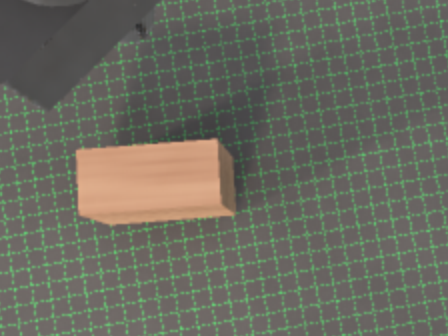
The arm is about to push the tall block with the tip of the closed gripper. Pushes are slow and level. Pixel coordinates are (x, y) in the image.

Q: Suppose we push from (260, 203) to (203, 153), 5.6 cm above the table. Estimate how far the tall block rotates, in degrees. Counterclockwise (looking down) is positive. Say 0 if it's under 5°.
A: 18
